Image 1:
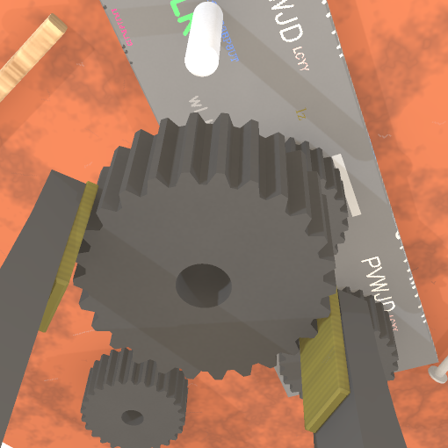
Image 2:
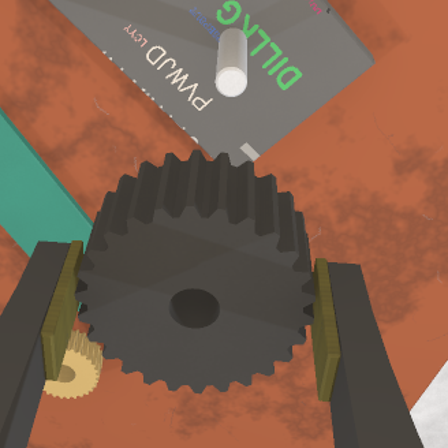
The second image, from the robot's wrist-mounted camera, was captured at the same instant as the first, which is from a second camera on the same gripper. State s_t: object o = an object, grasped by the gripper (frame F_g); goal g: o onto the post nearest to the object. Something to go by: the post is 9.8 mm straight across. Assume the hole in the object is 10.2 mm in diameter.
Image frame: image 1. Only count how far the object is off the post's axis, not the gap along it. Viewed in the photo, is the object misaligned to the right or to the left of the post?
Right
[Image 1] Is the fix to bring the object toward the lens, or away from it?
Away from the lens, 2.4 mm.
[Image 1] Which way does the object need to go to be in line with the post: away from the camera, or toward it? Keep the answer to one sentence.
It needs to go away from the camera.
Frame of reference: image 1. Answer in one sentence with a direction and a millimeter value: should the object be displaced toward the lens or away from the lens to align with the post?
It should be displaced 2.4 mm away from the lens.
